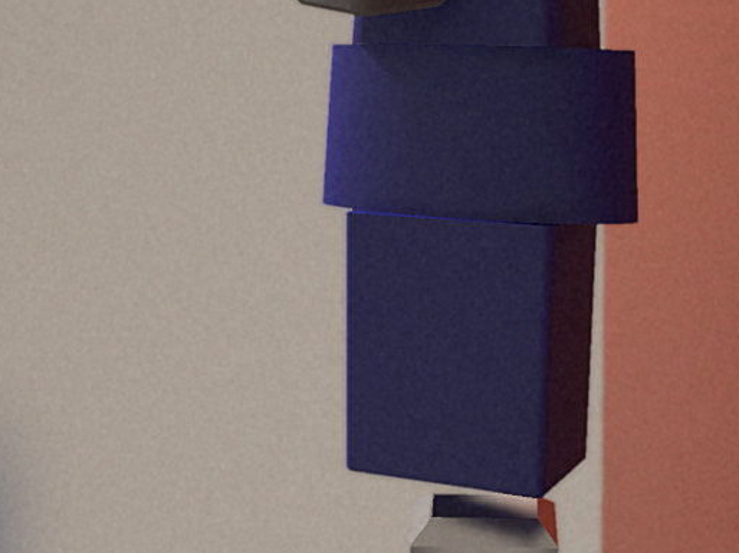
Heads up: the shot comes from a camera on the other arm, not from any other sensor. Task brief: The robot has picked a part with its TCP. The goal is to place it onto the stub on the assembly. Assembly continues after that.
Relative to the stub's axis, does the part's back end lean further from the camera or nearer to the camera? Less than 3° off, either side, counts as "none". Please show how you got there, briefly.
If it were straight, the part would be seen about 60° from end-on
It's seen about 73° from end-on
Its back end leans 73 - 60 = 13° further from the camera, so its leading end points nearer to the camera
Answer: Further
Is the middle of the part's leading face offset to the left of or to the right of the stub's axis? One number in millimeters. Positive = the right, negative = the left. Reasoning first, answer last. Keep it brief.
Leading end at (468, 464), stub at (484, 505)
Gap along the axis ≈ 4.4 mm
Pushed straight on, it lands at (468, 505)
Its miss has a component of 16.7 px to the left
Scale that way ≈ 10.37 px/mm
Offset = 16.7 / 10.37 = 1.6 mm
Answer: -1.6
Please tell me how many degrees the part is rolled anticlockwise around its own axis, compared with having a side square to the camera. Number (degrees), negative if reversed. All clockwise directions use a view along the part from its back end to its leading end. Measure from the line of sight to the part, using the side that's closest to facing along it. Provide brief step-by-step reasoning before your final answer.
Across its leading end, its midline runs from (374, 451) to (567, 478)
Square to the camera, that would run from (364, 462) to (571, 467)
So it's rolled about 21° clockwise
Answer: -21
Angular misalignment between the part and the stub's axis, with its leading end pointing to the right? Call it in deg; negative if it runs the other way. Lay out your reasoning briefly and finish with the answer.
Leading end at (468, 464)
30 mm back along its center line: (476, 144)
If it were straight, that would be at (470, 156)
The difference has a component of 4.8 px to the right
At about 11.48 px/mm, that's 4.8 / 11.48 = 0.4 mm
Its back end leans asin(0.4 / 30) = 1° that way, so its leading end points to the left
Answer: -1
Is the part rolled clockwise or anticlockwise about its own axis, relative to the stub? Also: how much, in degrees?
Clockwise, 21°
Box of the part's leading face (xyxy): [341, 434, 589, 500]
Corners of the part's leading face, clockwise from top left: (341, 471), (404, 434), (589, 458), (542, 500)
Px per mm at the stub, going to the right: 10.4
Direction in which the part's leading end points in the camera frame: [-0.03, 0.97, 0.24]
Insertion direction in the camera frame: [-0.01, 0.90, 0.44]
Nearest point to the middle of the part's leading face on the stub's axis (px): (485, 465)
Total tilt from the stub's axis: 12°
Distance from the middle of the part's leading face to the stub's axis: 1.6 mm
